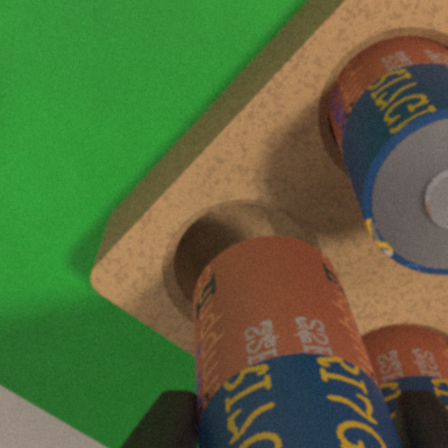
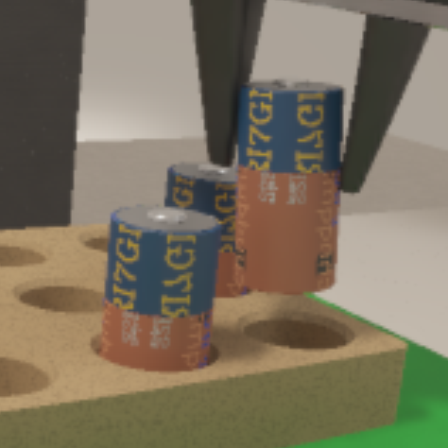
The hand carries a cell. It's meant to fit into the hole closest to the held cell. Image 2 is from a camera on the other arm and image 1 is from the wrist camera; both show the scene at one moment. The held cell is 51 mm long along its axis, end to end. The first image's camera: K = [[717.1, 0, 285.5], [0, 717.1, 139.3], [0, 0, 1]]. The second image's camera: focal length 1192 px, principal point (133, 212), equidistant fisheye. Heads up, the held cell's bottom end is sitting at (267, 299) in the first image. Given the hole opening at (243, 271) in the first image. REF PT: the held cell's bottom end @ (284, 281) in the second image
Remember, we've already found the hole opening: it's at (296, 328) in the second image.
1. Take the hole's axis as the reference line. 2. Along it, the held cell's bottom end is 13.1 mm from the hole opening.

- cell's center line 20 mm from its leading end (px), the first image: (283, 377)
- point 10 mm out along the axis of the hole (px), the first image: (244, 302)
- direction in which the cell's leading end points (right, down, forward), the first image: [-0.14, -0.39, 0.91]
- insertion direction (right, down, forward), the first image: [-0.07, -0.39, 0.92]
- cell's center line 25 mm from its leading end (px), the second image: (288, 184)
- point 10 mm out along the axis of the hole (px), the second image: (300, 292)
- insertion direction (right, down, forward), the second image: [-0.08, 0.97, 0.23]
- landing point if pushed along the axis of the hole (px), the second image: (278, 329)
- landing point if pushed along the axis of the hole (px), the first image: (264, 258)
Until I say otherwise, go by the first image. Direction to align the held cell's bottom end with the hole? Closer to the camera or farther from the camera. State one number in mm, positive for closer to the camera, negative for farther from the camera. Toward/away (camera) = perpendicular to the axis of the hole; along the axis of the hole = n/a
-2.5
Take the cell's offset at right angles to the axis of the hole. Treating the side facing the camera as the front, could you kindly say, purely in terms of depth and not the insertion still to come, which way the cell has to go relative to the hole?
Toward the back
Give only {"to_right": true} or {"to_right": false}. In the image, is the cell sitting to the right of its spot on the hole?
{"to_right": true}
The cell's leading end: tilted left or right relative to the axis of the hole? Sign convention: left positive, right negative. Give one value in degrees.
4
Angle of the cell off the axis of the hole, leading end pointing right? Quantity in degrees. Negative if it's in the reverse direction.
-4
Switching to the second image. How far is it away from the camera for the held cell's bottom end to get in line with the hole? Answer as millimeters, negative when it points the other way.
2.1
